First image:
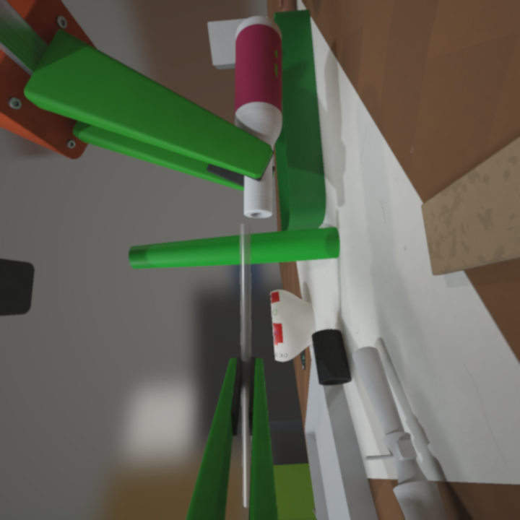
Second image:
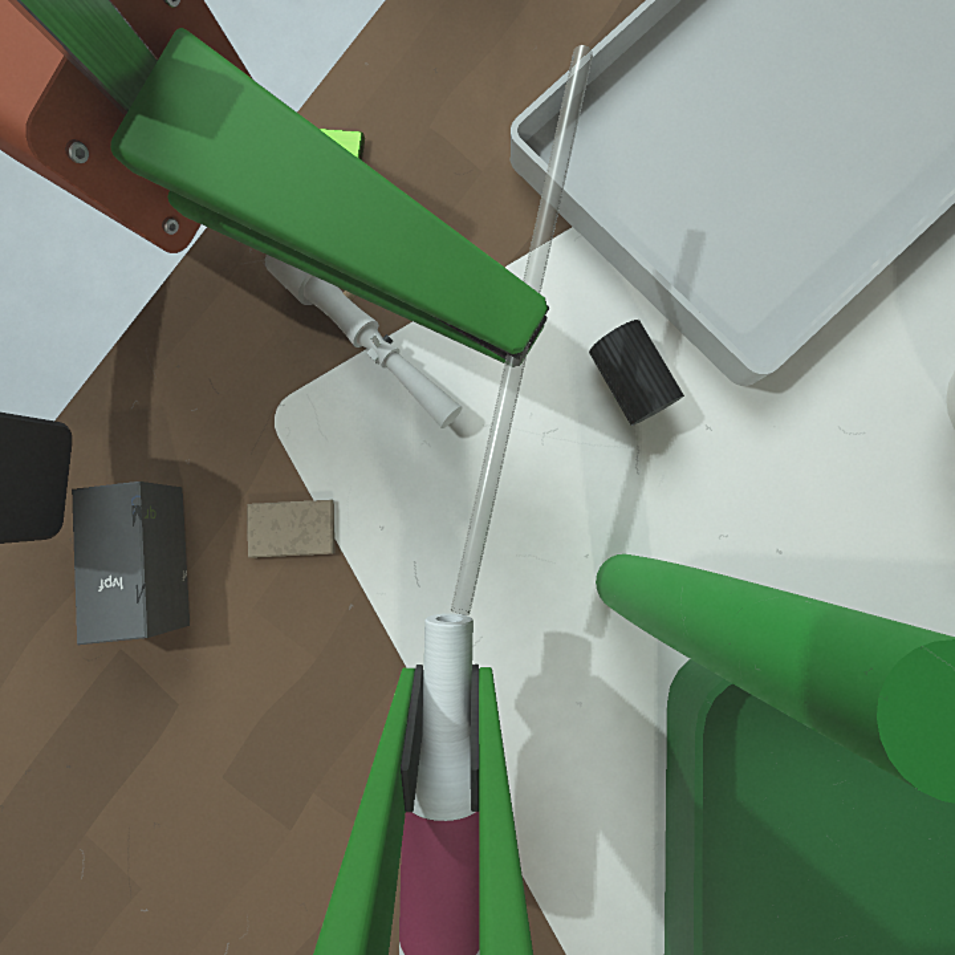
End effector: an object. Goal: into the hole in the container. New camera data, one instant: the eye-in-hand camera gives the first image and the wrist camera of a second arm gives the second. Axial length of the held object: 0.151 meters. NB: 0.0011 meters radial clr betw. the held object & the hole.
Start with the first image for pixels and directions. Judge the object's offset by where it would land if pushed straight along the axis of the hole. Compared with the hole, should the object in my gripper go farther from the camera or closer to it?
It should go closer to the camera.
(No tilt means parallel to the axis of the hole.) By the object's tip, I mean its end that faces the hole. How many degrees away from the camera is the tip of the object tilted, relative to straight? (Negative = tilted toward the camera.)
-11.0°
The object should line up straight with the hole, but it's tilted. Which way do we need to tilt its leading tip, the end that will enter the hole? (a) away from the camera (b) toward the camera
a
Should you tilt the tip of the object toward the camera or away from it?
away
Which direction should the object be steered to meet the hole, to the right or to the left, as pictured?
It should be steered to the right.
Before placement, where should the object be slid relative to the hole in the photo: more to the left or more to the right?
It should be slid more to the right.
